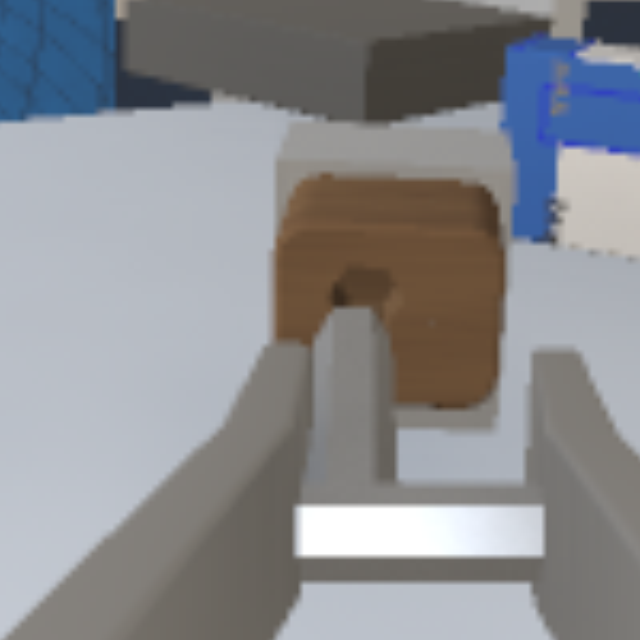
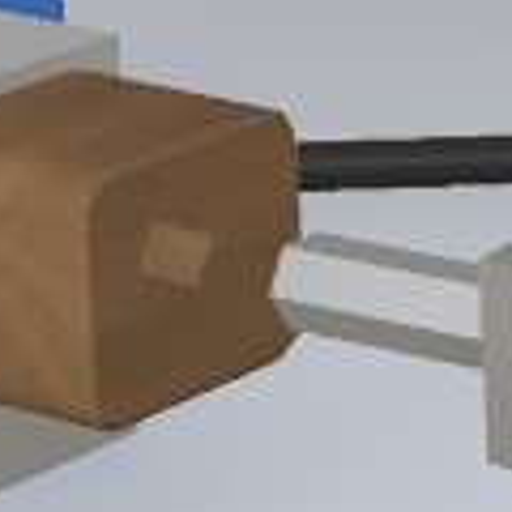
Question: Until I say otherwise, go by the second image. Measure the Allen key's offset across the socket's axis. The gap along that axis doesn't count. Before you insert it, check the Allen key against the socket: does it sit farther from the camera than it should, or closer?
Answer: Closer
